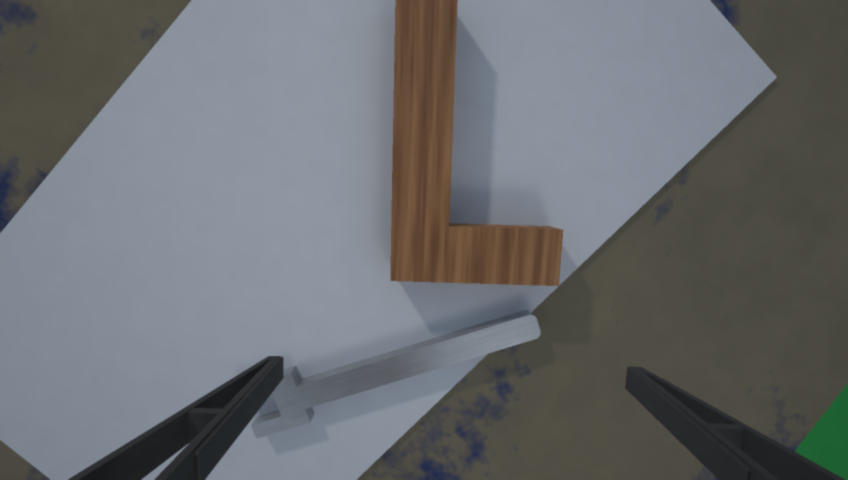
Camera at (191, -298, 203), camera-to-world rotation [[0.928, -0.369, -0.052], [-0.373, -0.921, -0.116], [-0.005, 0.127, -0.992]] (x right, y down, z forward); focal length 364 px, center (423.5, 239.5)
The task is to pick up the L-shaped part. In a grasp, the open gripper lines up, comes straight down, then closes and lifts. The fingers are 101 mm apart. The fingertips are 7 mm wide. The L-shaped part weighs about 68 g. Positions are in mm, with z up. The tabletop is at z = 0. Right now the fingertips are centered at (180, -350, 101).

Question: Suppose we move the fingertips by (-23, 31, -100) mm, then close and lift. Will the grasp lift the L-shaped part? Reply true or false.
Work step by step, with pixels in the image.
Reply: Open fingertips: (292, 248) and (472, 253)
Their height above the table: 1 mm
Way in: a finger hits the L-shaped part at (477, 265).
Answer: false

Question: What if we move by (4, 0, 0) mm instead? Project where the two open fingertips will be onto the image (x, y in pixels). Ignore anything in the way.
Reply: (296, 361) and (639, 371)
